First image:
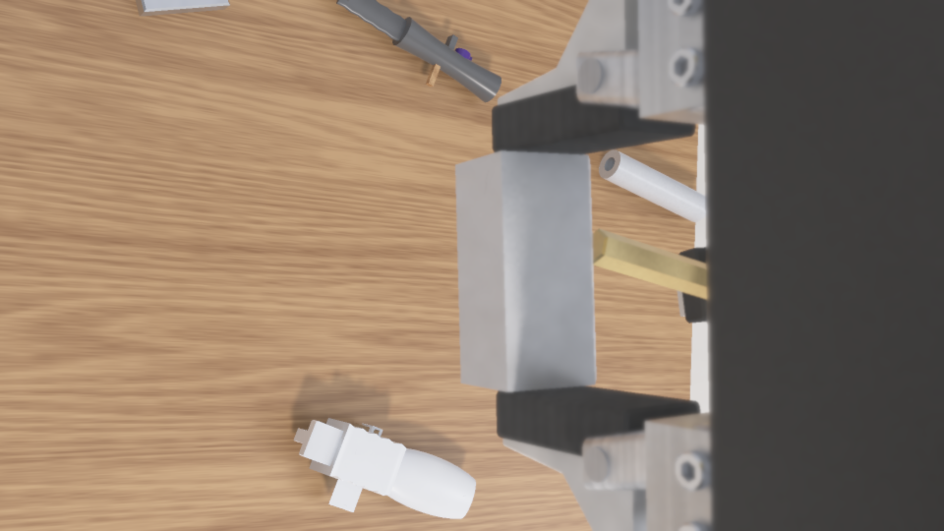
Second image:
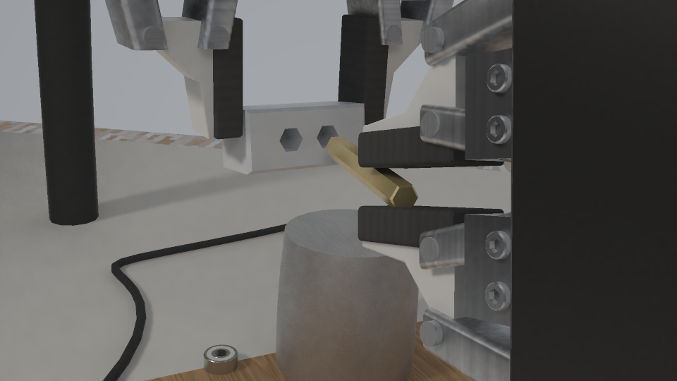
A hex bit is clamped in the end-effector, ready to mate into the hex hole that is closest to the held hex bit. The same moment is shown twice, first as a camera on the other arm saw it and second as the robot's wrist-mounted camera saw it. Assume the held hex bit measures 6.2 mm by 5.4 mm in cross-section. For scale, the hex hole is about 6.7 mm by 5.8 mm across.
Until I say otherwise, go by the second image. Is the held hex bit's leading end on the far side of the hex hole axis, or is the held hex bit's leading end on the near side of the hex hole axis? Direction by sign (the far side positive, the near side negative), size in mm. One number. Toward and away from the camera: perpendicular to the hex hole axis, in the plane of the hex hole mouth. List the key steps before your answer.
The second image: leading end at (336, 146), hex hole at (327, 136)
The first image: leading end at (594, 246), hex hole at (567, 237)
Let g be the gap along the axis, d the offset away from the second image's camera, and s the offset downward in the second image
s ≈ 2.1 mm
In the second image it looks 2.6 mm out along the axis: 0.53 g + 0.85 d - 0.01 s = 2.6
In the first image it looks 4.4 mm out along the axis: 0.85 g - 0.15 d - 0.5 s = 4.4
Solving: g = 6.3 mm, d = -0.8 mm
=> -0.8

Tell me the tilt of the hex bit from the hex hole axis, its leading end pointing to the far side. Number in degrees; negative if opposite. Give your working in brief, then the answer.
Leading end at (336, 146)
30 mm back along its center line: (380, 179)
If it were straight, that would be at (409, 160)
The difference has a component of 22.3 px to the near side
At about 3.67 px/mm, that's 22.3 / 3.67 = 6.1 mm
Its back end leans asin(6.1 / 30) = 12° that way, so its leading end points to the far side
=> 12

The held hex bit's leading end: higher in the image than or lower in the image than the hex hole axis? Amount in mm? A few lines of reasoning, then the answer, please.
Leading end at (336, 146), hex hole at (327, 136)
Gap along the axis ≈ 6.2 mm
Pushed straight in, it lands at (323, 144)
Its miss has a component of 8.0 px toward the bottom of the picture
Scale that way ≈ 3.83 px/mm
Offset = 8.0 / 3.83 = 2.1 mm
=> Lower, 2.1 mm

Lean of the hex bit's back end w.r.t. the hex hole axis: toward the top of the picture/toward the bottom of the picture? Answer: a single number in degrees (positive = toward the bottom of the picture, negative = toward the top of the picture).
10
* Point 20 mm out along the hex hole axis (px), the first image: (667, 237)
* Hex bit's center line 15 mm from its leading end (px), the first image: (658, 266)
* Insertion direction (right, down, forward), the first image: [-0.90, 0.01, -0.44]
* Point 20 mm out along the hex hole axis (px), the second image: (371, 144)
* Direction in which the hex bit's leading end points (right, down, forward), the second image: [-0.32, -0.30, 0.90]
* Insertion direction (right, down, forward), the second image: [-0.53, -0.15, 0.83]
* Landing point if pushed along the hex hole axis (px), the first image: (561, 246)

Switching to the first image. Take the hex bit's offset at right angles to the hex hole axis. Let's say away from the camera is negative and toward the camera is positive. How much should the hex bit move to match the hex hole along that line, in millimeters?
+1.8 mm
